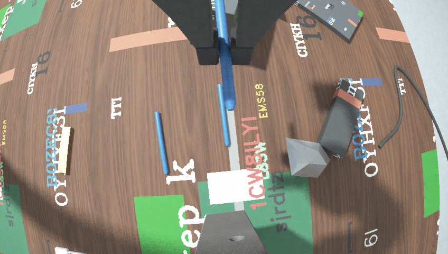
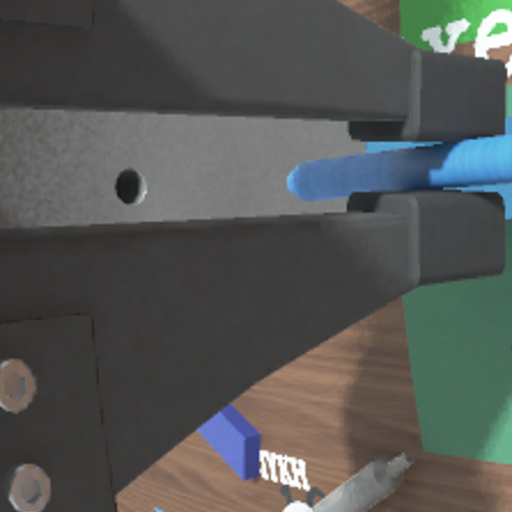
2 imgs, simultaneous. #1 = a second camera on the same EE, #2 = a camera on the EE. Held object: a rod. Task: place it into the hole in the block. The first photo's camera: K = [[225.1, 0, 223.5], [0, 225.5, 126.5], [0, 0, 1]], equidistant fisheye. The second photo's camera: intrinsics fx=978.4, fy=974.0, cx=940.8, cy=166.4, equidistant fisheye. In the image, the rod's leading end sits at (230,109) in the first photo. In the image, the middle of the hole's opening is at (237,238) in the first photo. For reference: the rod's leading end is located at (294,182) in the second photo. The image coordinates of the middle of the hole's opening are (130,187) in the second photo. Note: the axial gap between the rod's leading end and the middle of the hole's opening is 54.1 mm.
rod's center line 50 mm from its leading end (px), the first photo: (221,17)
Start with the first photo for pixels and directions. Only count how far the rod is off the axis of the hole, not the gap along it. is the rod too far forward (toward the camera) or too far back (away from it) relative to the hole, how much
too far back, 3.2 mm
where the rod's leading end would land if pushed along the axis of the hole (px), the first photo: (247,234)
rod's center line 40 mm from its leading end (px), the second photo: (490,161)
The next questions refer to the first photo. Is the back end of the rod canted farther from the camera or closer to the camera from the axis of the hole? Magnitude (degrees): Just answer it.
farther, 1 degree
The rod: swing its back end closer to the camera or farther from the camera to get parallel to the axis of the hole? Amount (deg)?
closer, 1 degree
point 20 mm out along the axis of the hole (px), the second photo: (174,175)
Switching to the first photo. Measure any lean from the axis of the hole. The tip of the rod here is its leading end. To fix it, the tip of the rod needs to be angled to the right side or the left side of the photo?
It needs to be angled to the right side.
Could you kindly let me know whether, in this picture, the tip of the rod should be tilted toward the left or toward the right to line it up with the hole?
The tip should be tilted toward the right.
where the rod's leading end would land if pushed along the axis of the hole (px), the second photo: (146,212)
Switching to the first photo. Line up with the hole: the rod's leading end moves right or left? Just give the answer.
left
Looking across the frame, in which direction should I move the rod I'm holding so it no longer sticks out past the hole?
To the left.
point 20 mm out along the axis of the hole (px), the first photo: (231,191)
